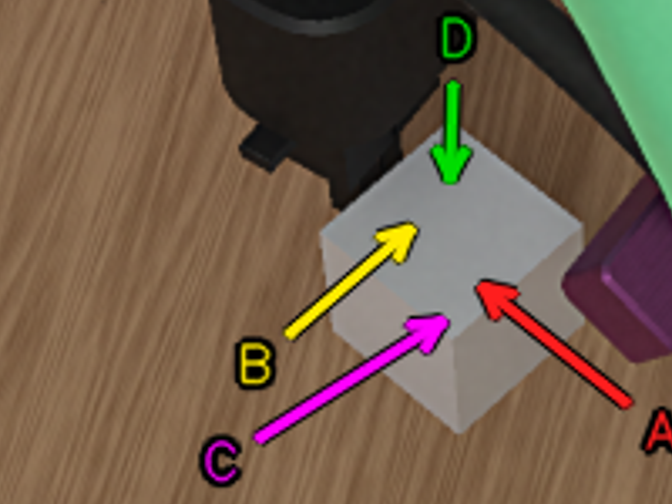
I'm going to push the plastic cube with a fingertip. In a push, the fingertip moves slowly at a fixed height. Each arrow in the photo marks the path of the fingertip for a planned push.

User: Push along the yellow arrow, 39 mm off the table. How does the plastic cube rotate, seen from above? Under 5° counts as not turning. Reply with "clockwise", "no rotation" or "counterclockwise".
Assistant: clockwise
